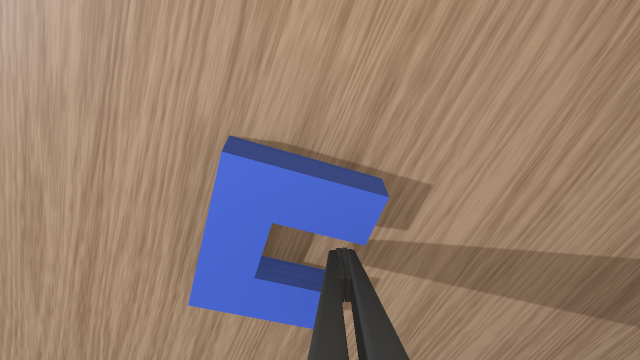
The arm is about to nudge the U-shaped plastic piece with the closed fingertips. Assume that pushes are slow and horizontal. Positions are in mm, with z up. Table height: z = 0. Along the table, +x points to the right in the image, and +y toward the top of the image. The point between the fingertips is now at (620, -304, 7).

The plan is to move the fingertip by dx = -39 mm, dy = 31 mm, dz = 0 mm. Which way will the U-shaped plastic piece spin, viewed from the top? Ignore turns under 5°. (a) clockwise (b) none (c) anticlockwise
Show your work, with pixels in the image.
The push goes from (341, 259) to (234, 194).
In the image, it goes mostly left.
The center of mass is at (272, 242).
The push's line passes above the center of mass.
Pushing left, above the center of mass, turns it counterclockwise.
Answer: c
